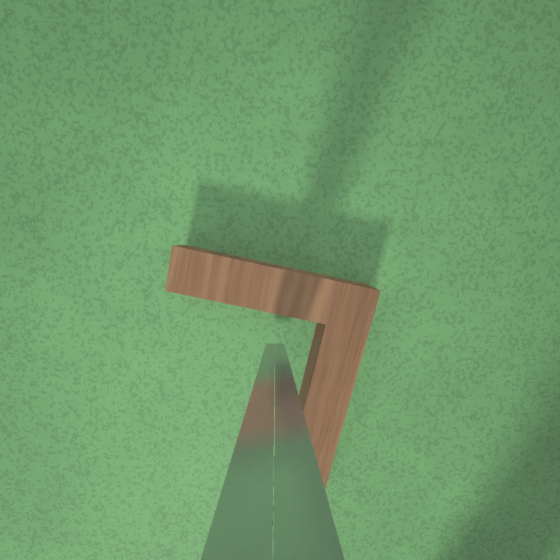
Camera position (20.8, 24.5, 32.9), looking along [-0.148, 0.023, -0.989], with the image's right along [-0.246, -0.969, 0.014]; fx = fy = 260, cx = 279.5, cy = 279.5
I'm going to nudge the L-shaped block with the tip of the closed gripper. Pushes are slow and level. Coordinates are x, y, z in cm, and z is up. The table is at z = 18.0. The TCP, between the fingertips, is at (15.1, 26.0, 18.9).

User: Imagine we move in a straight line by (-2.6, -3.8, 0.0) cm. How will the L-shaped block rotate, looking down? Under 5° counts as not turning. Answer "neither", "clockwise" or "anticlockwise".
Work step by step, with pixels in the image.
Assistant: The push goes from (275, 346) to (350, 371).
In the image, it goes mostly right.
The center of mass is at (297, 351).
The push's line passes through the center of mass.
Pushing right, through the center of mass, slides it with almost no turn.
Answer: neither

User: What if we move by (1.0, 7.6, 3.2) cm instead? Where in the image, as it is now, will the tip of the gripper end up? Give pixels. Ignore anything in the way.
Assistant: (103, 395)
